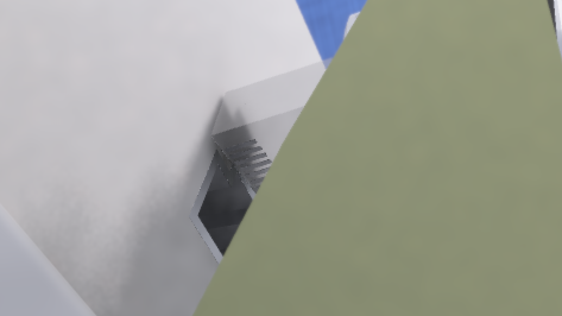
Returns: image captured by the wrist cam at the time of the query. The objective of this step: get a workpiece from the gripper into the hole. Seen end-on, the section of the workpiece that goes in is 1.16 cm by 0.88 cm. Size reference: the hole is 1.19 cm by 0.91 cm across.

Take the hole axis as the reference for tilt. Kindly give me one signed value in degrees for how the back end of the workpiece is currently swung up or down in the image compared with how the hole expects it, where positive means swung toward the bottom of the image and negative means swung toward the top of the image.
-6°

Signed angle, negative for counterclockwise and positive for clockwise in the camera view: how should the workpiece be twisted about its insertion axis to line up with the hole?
2°

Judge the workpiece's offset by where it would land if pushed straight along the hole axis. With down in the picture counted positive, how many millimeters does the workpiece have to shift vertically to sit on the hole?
7.7 mm

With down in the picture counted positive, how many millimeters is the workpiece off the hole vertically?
-7.7 mm

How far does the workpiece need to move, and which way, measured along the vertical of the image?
7.7 mm toward the bottom

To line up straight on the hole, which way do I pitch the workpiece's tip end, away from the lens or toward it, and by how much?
Toward the lens, 4°

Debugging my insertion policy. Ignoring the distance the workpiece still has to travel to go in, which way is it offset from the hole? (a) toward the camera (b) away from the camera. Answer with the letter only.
b

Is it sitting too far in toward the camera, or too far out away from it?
Too far out away from it

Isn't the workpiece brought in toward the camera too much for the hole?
No
